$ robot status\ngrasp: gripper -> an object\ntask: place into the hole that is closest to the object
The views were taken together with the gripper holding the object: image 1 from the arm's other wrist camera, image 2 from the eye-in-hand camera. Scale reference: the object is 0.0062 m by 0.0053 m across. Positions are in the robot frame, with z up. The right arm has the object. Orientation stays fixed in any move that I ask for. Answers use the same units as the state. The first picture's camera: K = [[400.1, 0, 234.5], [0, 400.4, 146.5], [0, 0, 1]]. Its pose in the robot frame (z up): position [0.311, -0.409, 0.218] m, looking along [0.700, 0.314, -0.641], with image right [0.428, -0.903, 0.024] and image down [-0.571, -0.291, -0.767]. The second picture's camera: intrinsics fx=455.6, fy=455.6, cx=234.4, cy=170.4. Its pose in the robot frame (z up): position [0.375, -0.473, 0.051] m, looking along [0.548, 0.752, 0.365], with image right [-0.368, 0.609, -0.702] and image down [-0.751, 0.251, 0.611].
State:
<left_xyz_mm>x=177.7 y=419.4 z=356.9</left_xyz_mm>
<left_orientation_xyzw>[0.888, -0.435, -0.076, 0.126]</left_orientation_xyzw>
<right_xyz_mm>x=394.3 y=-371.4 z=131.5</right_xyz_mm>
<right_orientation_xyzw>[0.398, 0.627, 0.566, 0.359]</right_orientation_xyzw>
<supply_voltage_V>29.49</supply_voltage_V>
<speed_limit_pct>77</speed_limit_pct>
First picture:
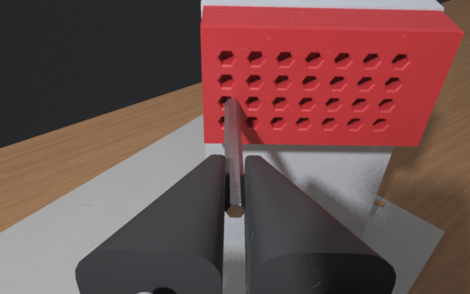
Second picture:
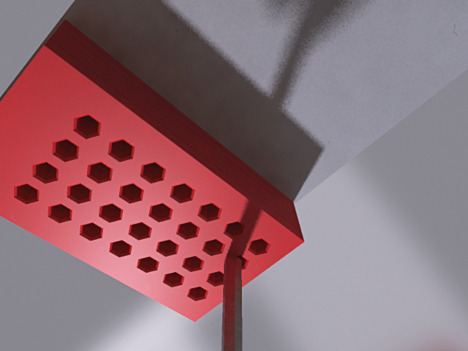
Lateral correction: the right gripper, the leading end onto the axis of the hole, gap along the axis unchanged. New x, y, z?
x=393.3 y=-369.3 z=131.4

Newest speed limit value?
77%
